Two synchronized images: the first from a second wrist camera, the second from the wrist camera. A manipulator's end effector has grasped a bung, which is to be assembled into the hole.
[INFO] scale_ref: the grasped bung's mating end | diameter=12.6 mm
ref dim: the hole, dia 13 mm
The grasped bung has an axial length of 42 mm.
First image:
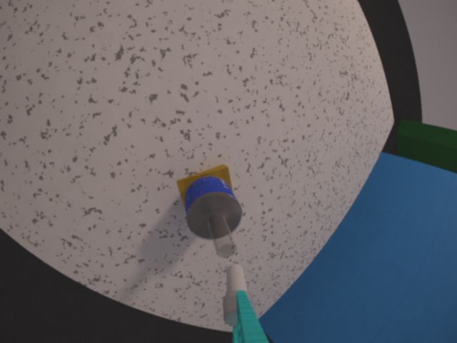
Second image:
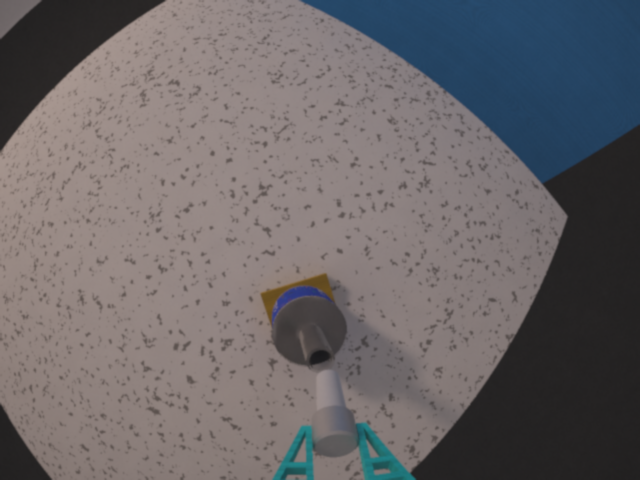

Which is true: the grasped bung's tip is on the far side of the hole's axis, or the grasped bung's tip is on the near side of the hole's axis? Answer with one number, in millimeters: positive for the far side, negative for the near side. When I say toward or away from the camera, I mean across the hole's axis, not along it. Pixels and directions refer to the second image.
-0.1

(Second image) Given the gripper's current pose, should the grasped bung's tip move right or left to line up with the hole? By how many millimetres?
0.0 mm

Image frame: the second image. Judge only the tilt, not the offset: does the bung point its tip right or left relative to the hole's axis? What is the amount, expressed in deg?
right, 9°

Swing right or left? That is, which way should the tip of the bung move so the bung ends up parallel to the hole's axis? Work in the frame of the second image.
left

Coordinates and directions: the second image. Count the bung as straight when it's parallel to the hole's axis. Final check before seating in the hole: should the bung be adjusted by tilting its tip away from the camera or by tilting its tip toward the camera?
It should be adjusted by tilting its tip 9° away from the camera.
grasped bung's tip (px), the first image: (234, 270)
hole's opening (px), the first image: (226, 250)
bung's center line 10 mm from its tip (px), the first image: (235, 280)
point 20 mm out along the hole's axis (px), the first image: (233, 268)
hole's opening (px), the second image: (320, 360)
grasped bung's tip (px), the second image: (327, 378)
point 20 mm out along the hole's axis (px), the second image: (327, 376)
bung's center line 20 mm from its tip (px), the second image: (331, 406)
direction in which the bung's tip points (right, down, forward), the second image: [-0.05, -0.22, 0.97]
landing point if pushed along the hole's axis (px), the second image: (320, 360)
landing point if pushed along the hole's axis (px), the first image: (226, 250)
